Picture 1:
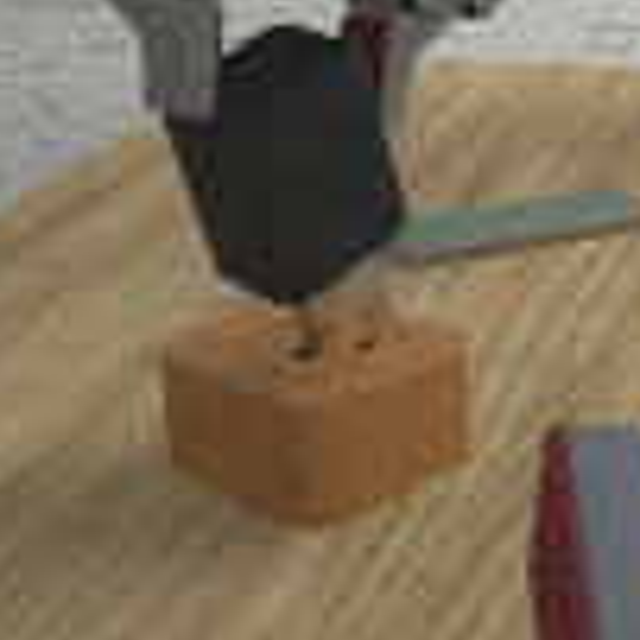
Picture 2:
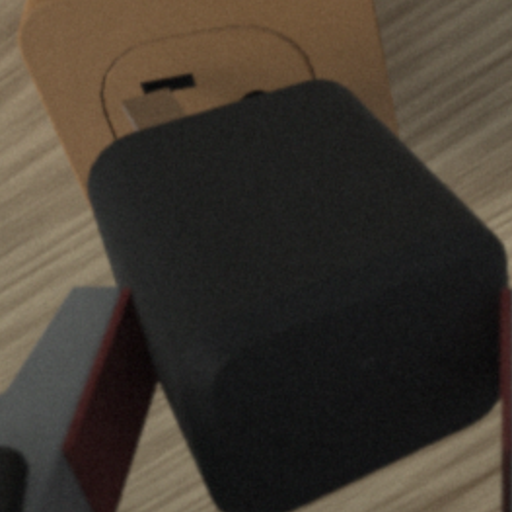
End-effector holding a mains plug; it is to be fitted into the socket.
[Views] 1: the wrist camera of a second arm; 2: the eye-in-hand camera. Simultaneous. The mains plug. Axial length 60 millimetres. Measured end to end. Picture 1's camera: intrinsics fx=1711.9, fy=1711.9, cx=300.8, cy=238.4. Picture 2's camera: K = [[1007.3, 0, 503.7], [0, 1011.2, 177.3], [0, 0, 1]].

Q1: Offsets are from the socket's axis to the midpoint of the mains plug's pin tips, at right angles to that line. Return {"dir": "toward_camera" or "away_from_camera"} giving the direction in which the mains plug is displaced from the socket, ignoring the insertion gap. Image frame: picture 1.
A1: {"dir": "away_from_camera"}
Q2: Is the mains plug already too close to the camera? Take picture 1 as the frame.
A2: No
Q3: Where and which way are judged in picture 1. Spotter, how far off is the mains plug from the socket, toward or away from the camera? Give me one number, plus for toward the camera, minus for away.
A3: -2.0 mm
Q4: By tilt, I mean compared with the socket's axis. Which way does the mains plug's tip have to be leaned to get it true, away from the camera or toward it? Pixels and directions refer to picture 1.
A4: Toward
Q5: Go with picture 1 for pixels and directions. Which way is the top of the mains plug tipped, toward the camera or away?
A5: toward
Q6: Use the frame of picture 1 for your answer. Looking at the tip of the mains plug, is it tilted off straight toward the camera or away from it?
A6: Away
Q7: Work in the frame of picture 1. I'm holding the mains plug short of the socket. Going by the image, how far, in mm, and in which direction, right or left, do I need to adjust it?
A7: 2.8 mm, left
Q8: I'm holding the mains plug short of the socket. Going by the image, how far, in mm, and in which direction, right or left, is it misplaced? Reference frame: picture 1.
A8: 2.8 mm, right
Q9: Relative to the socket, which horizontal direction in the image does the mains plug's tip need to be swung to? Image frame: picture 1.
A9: Left
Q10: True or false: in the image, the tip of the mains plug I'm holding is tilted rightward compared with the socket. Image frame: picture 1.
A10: True
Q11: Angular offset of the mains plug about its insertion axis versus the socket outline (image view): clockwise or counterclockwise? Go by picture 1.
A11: clockwise
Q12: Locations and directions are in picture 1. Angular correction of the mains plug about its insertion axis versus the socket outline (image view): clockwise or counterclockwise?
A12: counterclockwise
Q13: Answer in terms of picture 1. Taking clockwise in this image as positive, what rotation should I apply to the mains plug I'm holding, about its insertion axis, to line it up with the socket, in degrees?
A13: -4°
